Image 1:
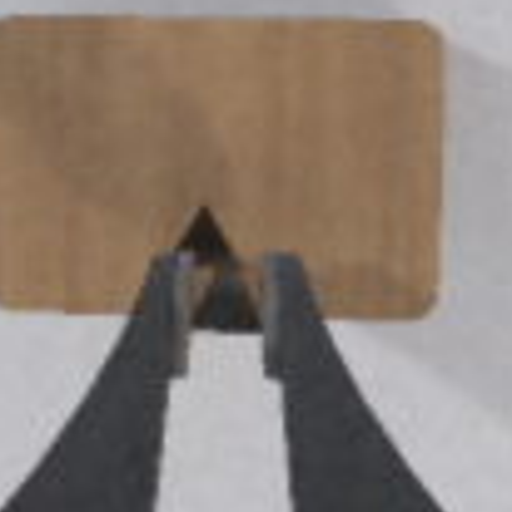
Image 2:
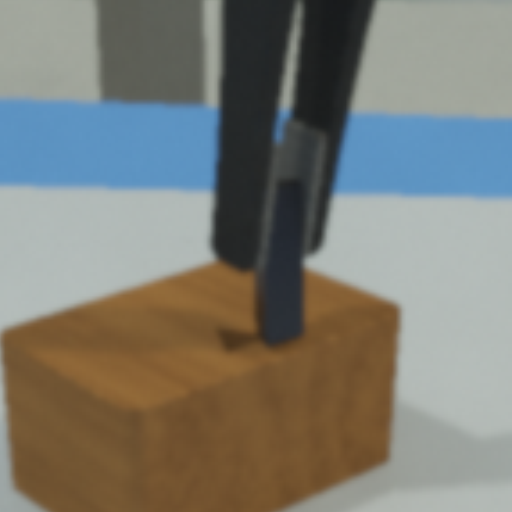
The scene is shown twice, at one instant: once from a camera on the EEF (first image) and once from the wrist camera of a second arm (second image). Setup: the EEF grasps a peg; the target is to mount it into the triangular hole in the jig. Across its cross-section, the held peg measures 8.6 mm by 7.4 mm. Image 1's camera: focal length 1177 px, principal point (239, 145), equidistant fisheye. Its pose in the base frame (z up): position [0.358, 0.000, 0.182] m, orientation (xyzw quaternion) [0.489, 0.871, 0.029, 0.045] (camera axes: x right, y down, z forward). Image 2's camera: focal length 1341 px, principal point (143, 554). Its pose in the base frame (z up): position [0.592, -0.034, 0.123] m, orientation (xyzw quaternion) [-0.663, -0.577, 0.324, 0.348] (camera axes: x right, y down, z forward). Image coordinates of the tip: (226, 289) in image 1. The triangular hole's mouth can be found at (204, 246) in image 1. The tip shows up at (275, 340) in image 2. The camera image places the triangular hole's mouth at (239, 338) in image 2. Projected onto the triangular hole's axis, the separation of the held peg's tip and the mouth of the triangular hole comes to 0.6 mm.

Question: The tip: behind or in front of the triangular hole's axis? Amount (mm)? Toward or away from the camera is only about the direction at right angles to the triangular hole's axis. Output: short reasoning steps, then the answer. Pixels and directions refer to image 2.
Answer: Tip at (275, 340), triangular hole at (239, 338)
Gap along the axis ≈ 0.6 mm
Pushed straight in, it lands at (275, 344)
Its miss has a component of 5.4 px toward the viewer
Scale that way ≈ 2.49 px/mm
Offset = 5.4 / 2.49 = 2.2 mm
Answer: 2.2 mm in front
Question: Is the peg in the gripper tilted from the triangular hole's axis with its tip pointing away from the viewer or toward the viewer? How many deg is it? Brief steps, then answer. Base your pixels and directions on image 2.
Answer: If it were straight, the peg would be seen about 66° from end-on
It's seen about 73° from end-on
Its rear end leans 73 - 66 = 7° away from the viewer, so its tip points toward the viewer
Answer: 7° toward
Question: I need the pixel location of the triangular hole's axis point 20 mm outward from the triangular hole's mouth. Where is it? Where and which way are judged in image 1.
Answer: (190, 277)
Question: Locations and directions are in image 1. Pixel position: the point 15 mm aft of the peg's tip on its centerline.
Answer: (226, 301)
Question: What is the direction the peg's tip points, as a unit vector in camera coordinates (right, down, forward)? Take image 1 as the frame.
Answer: [-0.01, 0.03, 1.00]
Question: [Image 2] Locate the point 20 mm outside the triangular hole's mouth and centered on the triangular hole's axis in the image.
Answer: (240, 222)
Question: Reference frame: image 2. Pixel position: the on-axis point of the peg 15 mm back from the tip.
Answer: (273, 250)
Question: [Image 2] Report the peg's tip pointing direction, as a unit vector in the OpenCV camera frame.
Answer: [0.06, 0.90, 0.43]
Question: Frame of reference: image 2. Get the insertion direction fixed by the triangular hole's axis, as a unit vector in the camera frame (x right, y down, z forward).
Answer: [0.03, 0.84, 0.55]
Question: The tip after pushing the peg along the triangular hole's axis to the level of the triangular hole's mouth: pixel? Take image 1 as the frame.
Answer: (226, 288)
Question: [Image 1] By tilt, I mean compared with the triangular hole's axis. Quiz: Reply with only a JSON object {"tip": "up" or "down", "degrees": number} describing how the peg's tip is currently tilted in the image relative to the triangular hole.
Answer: {"tip": "down", "degrees": 7}
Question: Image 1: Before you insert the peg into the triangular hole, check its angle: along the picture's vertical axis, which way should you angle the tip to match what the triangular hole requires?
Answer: Up
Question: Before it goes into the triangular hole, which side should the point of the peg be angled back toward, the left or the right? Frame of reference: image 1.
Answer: It should be angled back toward the right.
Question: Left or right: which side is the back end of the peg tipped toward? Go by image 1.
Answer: Right
